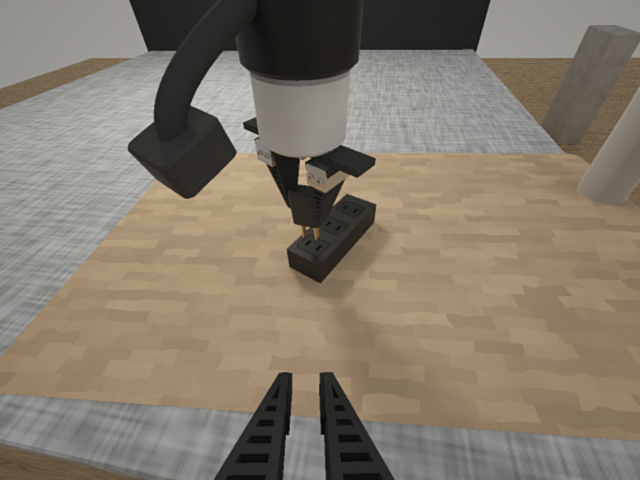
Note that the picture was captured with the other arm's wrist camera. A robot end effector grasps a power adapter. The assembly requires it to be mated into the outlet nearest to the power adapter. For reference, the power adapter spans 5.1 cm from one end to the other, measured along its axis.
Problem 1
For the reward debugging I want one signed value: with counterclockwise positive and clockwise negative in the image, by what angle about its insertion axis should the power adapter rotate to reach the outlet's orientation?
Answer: -13.3°

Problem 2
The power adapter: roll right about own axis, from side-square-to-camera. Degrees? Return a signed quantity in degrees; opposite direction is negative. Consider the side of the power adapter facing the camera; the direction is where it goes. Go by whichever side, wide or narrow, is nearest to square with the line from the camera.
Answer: -29.2

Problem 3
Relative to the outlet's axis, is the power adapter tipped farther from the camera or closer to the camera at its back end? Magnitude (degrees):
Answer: 3.0° farther

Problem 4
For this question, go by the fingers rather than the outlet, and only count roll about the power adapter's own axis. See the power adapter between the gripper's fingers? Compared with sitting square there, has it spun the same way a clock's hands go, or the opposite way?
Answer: It has spun the opposite way to a clock's hands, by 18.0°.

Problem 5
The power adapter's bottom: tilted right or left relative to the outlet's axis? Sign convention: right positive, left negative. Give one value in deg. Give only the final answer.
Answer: 3.3

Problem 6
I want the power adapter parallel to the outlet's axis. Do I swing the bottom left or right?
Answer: left

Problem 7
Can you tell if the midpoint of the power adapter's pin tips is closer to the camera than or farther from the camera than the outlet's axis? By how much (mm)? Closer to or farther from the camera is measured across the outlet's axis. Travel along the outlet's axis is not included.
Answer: 2.1 mm closer

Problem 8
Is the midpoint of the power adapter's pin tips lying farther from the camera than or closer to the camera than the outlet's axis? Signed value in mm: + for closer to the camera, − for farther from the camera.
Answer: 2.1
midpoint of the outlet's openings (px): (313, 245)
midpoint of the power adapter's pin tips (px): (311, 236)
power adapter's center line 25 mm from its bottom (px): (307, 214)
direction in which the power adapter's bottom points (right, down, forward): [0.10, 0.76, 0.65]
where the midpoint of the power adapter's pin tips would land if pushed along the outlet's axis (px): (311, 246)
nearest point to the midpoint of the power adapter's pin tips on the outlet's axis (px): (312, 234)
